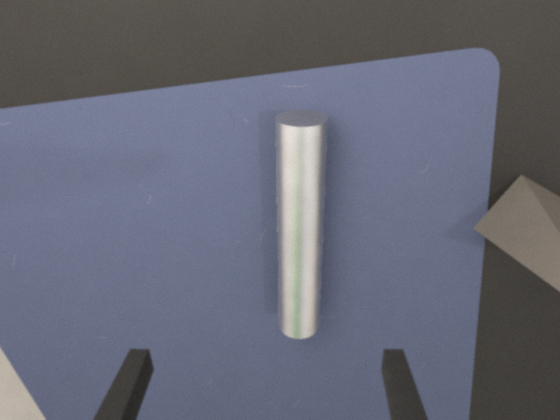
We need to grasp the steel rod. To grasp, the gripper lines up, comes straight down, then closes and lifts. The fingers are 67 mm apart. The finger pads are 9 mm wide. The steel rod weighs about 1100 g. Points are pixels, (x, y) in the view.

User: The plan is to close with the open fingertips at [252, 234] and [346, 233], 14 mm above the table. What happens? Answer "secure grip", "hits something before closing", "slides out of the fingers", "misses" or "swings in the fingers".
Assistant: secure grip
